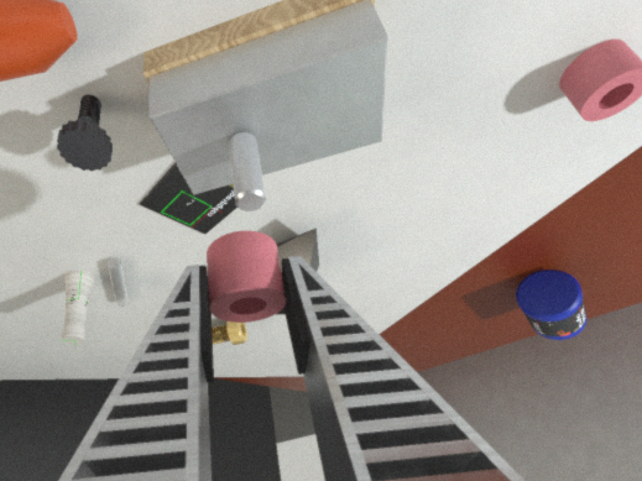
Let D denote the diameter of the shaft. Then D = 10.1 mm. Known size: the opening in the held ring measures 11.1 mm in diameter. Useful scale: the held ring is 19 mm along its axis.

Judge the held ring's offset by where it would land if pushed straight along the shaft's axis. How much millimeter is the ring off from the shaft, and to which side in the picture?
4.9 mm to the left
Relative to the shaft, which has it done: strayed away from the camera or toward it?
away
